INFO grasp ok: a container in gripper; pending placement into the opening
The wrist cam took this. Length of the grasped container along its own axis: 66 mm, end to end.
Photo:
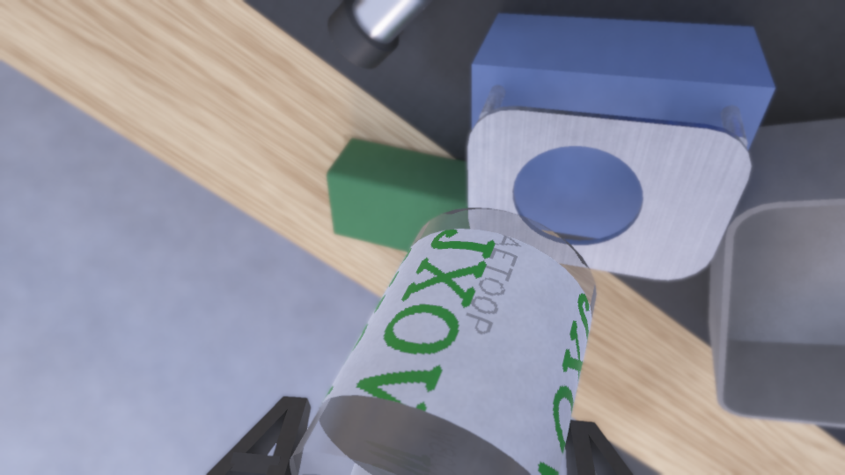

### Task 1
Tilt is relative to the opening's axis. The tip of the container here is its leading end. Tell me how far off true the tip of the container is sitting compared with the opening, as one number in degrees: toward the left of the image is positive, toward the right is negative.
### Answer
-5°
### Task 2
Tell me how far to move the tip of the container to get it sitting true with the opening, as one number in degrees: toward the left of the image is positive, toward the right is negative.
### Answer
5°
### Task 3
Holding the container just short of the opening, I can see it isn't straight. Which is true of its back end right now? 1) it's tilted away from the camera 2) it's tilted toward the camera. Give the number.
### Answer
1
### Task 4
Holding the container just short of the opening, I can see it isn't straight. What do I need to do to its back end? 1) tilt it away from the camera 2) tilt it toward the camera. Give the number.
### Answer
2
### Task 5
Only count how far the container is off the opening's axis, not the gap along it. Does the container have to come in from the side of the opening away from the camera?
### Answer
No
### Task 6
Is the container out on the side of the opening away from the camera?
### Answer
No
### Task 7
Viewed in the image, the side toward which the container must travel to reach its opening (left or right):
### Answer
Right
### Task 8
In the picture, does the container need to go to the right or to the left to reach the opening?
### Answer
It needs to go to the right.
